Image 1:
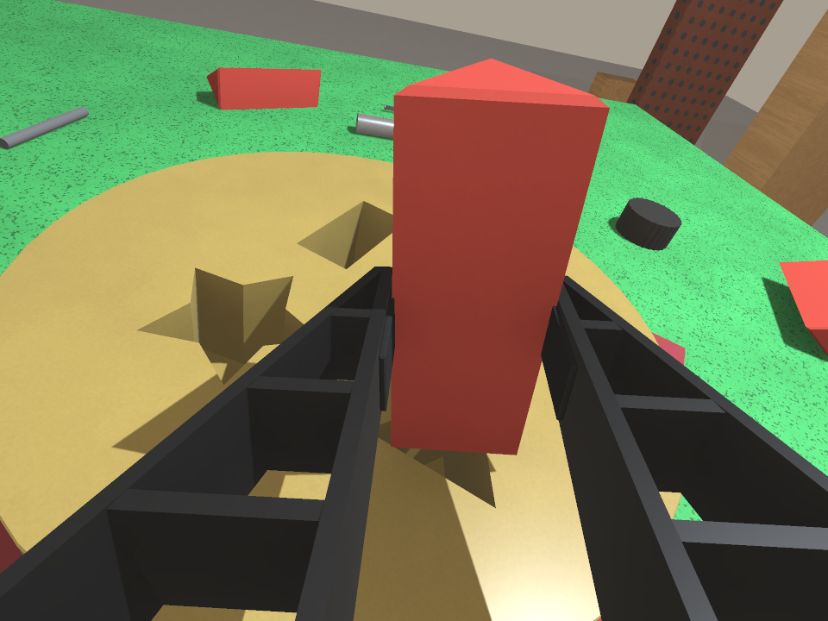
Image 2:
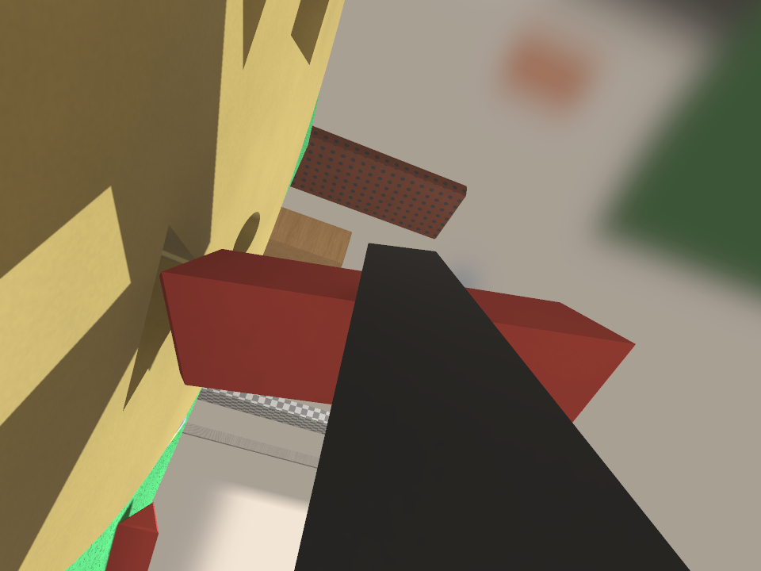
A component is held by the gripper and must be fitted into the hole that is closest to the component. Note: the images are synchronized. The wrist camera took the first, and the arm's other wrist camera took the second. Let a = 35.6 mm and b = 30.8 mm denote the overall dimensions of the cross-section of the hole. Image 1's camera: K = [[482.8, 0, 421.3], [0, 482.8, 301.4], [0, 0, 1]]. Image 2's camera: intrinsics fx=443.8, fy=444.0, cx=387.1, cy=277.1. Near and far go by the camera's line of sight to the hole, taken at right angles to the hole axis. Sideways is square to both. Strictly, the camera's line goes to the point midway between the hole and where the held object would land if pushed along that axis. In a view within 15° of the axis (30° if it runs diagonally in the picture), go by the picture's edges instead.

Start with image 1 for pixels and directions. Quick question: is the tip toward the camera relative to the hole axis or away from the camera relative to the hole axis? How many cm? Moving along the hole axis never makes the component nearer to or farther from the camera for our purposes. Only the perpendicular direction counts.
0.3 cm away
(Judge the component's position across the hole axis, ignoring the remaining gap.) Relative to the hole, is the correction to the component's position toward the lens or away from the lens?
Toward the lens
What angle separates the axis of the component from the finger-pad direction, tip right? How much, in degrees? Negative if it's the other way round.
-1
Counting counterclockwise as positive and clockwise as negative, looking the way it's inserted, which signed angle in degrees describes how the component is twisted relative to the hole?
24°
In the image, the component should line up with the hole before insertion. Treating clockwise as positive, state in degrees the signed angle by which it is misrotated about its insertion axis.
-24°
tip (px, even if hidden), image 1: [453, 425]
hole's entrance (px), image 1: [446, 437]
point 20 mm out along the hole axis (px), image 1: [469, 388]
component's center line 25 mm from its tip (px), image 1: [462, 353]
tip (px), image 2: [186, 301]
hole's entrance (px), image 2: [169, 302]
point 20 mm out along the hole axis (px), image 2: [272, 334]
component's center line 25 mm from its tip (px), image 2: [313, 319]
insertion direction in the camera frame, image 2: [-0.93, -0.32, -0.16]
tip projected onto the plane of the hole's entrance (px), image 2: [175, 297]
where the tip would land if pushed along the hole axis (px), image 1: [450, 430]
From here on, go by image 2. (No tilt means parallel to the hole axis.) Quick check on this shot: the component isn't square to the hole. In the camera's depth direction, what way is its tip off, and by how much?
Away from the camera, 6°
